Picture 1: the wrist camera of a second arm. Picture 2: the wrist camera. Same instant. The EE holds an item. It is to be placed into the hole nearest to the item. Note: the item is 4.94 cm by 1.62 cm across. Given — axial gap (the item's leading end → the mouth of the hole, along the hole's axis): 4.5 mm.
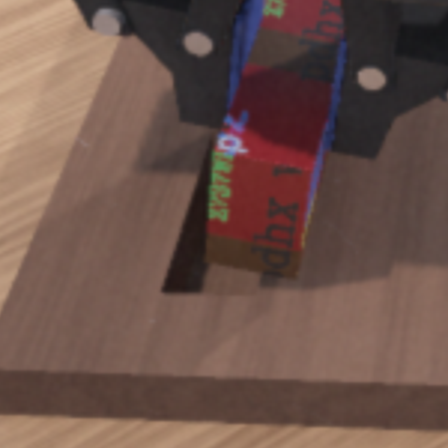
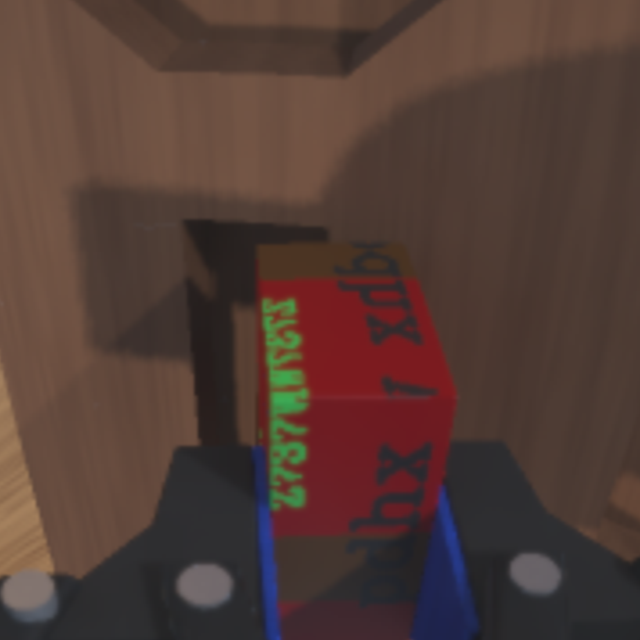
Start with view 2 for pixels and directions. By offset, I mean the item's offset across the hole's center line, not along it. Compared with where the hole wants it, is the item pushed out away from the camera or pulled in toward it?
Pulled in

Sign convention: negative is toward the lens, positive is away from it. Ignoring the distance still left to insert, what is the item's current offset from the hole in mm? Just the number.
-2.4

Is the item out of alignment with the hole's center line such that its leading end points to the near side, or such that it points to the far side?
far side

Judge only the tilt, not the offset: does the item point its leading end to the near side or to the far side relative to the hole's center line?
far side

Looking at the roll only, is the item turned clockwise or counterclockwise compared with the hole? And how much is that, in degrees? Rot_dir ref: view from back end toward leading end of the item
1 degree clockwise
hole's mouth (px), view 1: [237, 191]
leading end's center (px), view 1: [280, 172]
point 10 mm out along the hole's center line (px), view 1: [229, 153]
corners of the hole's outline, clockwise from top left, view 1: [222, 102], [304, 103], [255, 296], [160, 293]
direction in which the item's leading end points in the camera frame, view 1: [-0.18, 0.76, 0.62]
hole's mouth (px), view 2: [258, 394]
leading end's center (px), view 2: [321, 417]
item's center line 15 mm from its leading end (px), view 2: [333, 501]
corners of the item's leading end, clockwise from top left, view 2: [256, 243], [404, 243], [368, 549], [255, 553]
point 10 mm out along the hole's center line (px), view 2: [244, 444]
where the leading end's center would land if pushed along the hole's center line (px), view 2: [325, 395]
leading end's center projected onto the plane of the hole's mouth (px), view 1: [283, 189]
